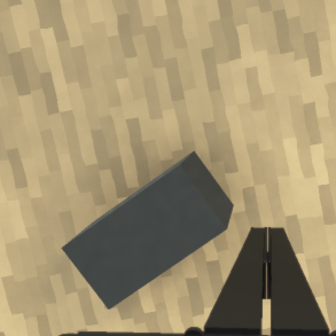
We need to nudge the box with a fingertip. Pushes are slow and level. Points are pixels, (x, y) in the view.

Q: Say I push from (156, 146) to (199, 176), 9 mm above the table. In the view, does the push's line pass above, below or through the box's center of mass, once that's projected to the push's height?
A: Above it

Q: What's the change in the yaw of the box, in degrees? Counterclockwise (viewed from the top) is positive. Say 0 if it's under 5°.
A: -27
